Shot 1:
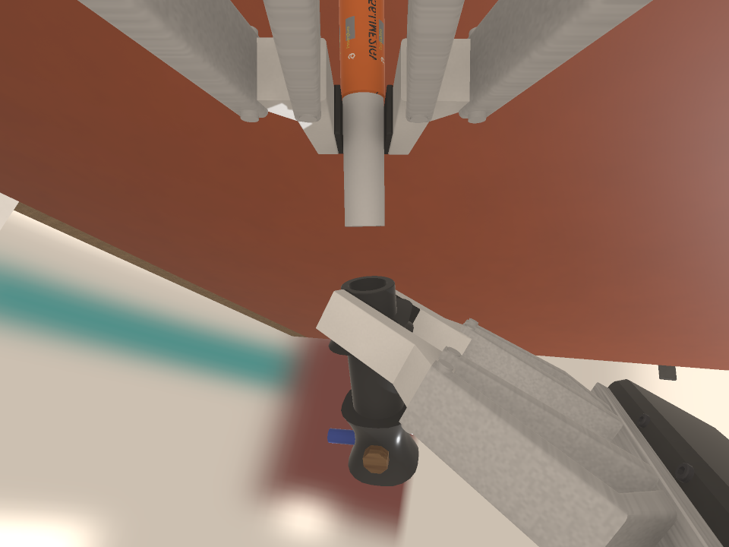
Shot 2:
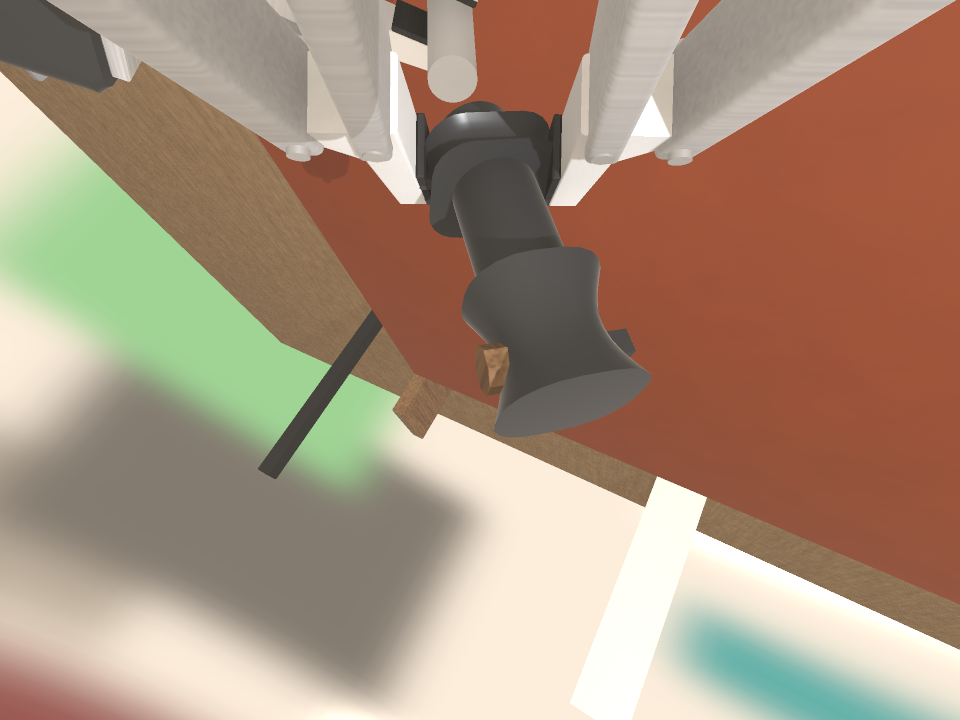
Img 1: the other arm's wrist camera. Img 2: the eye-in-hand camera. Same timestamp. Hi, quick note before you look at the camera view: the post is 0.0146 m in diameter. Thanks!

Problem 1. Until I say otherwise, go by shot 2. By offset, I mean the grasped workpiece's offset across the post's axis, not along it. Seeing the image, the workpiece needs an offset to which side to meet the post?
The left
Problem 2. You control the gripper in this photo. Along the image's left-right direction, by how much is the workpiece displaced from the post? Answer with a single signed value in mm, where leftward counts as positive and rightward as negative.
-5.1 mm
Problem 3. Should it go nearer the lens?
Yes
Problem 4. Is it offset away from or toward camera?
Away
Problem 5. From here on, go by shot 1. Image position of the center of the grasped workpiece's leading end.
(367, 284)
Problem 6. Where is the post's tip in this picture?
(364, 226)
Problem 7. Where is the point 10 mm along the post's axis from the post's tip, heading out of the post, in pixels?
(365, 253)
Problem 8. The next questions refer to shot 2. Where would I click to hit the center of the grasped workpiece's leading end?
(473, 135)
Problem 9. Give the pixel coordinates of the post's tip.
(452, 79)
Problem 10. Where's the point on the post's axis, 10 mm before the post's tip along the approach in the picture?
(453, 102)
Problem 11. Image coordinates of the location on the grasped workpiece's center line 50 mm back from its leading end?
(525, 280)
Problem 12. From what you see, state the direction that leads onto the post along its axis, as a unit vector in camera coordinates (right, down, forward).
[-0.05, -0.90, 0.44]
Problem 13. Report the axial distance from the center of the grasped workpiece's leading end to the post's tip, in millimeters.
22.2 mm
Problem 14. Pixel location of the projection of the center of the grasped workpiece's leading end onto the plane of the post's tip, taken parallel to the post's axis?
(470, 83)
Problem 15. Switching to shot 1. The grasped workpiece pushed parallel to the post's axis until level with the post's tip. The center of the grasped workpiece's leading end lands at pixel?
(366, 226)
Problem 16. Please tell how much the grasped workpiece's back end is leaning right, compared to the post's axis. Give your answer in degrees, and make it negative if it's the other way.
4.3
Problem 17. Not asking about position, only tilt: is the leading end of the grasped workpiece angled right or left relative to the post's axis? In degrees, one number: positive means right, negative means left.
-4.3
